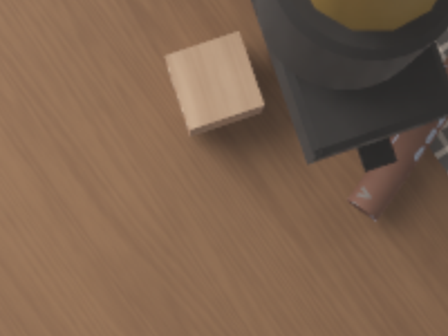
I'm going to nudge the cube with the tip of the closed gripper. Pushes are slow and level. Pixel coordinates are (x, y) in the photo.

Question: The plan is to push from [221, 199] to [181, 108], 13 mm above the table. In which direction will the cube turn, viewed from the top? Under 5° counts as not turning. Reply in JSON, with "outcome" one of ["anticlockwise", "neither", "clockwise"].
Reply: {"outcome": "clockwise"}
